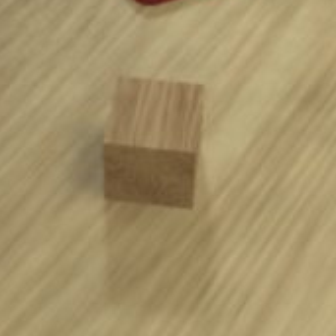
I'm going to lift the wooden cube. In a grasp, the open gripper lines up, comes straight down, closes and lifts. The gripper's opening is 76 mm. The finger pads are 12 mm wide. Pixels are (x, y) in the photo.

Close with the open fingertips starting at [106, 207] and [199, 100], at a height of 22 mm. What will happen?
It's held firmly, and lifts cleanly.
